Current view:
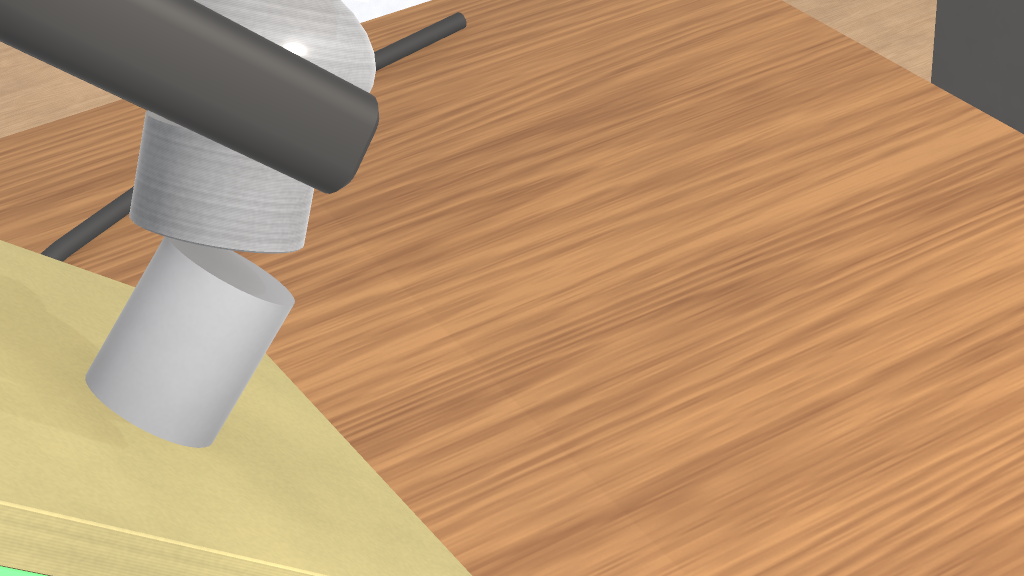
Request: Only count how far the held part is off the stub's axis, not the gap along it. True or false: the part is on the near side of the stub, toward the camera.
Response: True
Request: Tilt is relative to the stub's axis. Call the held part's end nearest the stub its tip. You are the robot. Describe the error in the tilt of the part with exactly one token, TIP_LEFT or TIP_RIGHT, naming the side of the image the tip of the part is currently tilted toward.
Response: TIP_RIGHT
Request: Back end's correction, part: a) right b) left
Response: a
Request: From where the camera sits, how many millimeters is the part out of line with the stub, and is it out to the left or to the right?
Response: 5 mm, to the left
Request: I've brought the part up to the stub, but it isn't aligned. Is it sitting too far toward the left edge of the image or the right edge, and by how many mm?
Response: The left edge, 5 mm
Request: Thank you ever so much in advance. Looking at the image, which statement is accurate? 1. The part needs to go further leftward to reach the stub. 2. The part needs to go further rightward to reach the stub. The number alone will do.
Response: 2
